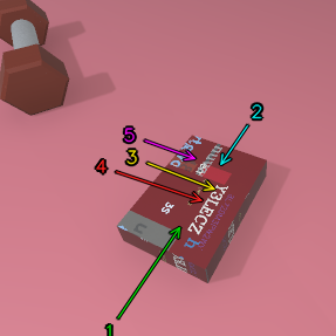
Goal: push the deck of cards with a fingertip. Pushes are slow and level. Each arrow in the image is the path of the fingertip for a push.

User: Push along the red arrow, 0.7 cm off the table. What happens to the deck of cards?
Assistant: It slides along with almost no turn.
